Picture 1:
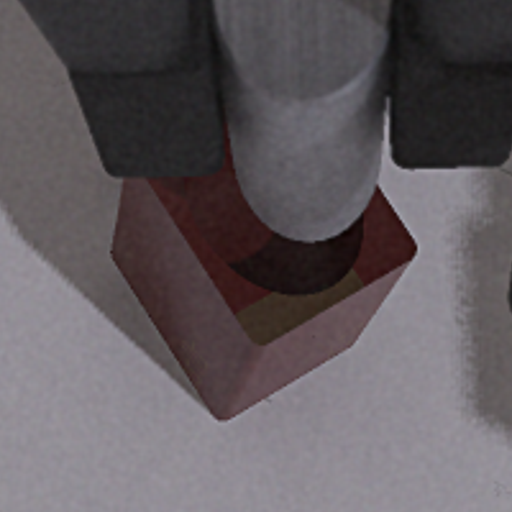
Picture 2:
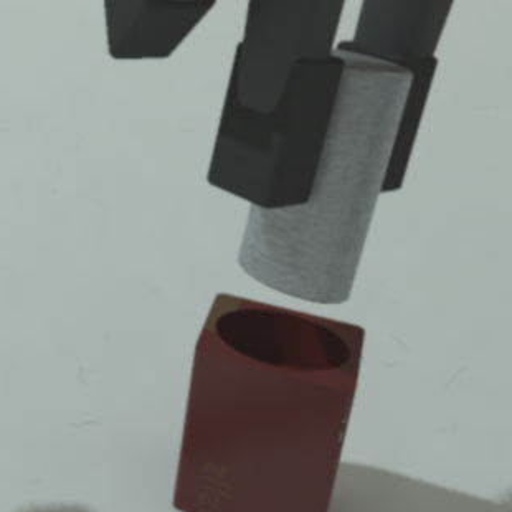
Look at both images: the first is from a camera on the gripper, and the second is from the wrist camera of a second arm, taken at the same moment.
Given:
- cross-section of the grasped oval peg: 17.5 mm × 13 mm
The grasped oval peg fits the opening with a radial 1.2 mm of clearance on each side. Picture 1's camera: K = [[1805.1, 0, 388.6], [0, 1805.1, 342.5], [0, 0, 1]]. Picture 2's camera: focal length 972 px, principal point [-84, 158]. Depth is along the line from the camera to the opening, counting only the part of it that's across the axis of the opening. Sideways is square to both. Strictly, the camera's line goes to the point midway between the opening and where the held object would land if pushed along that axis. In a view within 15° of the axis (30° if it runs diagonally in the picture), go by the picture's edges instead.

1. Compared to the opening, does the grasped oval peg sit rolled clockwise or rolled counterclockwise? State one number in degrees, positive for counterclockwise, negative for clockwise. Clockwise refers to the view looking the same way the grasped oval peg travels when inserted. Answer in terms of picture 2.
-31.1

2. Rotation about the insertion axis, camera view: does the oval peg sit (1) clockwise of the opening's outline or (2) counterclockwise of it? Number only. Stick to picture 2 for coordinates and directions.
1

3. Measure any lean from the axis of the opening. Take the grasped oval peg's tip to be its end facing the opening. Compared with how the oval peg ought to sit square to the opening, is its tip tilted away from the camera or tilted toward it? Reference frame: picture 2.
Toward it

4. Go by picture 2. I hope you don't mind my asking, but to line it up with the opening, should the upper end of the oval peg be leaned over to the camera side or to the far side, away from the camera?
Camera side

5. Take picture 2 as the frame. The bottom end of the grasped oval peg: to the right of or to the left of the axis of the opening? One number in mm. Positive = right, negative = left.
-0.2

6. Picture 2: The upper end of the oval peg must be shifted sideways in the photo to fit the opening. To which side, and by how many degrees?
Left, 3.6°

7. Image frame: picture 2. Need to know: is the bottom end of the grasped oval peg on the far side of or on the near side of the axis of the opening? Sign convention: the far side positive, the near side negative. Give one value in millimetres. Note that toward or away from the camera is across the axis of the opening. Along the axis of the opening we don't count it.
-1.5

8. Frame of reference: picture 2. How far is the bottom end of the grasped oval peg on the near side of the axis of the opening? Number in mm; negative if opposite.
1.5
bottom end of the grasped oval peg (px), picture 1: [307, 146]
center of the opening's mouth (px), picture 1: [274, 198]
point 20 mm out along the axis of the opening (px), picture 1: [307, 117]
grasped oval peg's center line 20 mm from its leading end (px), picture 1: [304, 60]
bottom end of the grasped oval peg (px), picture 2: [291, 279]
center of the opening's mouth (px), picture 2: [281, 338]
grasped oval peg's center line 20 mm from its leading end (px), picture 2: [324, 152]
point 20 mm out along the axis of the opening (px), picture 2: [302, 225]
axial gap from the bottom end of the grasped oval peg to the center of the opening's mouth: 11.6 mm
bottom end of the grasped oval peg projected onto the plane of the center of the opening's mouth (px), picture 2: [279, 343]
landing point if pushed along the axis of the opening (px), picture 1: [288, 191]
